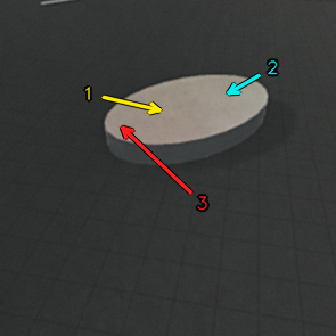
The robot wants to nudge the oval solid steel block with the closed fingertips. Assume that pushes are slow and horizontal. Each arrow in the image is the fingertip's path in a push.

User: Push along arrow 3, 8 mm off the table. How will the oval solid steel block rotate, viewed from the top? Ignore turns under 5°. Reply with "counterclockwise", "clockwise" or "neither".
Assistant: clockwise
